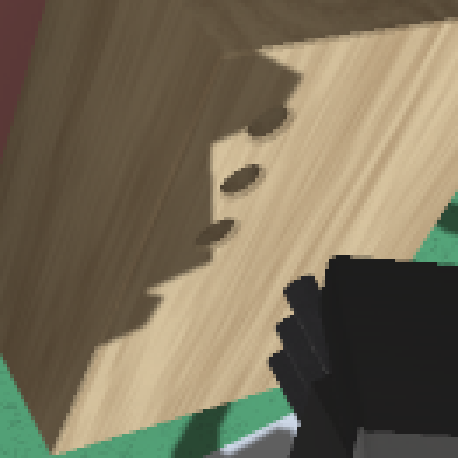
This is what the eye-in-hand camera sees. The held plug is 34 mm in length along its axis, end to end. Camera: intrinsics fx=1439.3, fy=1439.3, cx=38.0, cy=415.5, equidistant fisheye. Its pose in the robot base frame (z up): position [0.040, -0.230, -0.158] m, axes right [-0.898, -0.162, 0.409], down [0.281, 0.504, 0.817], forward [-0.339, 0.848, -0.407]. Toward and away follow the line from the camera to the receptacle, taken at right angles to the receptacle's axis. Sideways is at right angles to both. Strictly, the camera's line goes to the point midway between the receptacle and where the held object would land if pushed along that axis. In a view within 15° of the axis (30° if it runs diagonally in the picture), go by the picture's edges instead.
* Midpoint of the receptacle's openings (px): [242, 182]
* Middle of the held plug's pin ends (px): [289, 321]
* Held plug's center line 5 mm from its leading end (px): [314, 367]
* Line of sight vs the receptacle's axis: 62 deg
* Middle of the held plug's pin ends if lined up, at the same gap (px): [309, 289]
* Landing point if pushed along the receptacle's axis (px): [225, 217]
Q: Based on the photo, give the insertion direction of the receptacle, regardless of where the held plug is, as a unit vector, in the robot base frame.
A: [0.00, 0.00, -1.00]
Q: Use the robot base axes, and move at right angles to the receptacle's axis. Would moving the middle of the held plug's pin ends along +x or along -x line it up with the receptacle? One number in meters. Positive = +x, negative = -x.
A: -0.0003
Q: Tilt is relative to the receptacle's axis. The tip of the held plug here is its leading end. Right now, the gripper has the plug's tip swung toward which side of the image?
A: Right
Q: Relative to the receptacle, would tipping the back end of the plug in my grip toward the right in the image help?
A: Yes
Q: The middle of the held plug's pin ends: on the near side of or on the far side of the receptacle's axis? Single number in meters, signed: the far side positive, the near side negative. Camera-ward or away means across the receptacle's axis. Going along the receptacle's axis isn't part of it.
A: 0.0041
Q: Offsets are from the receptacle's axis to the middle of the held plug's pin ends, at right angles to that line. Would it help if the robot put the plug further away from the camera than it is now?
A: No
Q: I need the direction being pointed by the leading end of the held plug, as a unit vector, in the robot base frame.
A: [0.00, -0.08, -1.00]
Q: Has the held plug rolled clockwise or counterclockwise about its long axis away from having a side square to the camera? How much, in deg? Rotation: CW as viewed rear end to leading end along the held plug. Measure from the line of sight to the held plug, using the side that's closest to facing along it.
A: Clockwise, 16 deg
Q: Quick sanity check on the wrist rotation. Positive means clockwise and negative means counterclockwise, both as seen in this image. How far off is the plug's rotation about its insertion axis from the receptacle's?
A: -19°
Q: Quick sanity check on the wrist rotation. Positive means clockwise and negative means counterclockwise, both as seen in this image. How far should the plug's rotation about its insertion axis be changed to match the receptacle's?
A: 19°
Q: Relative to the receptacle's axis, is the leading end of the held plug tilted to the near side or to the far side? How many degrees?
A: Near side, 4 deg
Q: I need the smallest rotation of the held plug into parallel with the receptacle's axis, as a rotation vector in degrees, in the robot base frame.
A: [5, 0, 0]
